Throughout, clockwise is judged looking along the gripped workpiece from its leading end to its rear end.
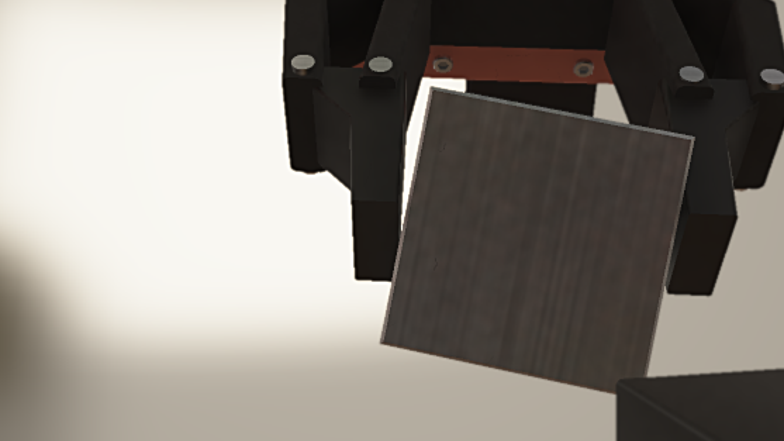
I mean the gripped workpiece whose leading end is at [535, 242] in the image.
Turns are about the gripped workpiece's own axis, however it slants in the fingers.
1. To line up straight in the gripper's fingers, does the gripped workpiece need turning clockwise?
No
